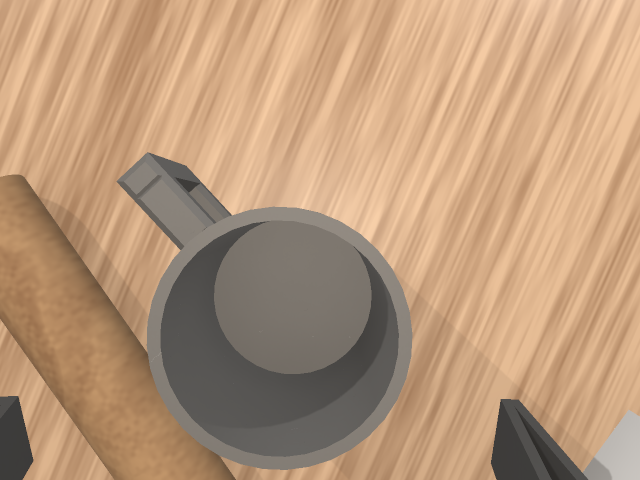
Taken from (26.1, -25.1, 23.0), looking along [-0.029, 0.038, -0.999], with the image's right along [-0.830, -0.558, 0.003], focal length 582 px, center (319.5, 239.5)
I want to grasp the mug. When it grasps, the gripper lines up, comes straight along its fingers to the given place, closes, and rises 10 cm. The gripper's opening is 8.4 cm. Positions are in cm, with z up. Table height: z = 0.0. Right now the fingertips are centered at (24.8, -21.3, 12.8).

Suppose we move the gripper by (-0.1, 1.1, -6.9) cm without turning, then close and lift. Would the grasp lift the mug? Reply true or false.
true

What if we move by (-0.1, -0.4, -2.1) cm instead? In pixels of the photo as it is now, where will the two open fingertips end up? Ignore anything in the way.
(89, 377) and (479, 379)
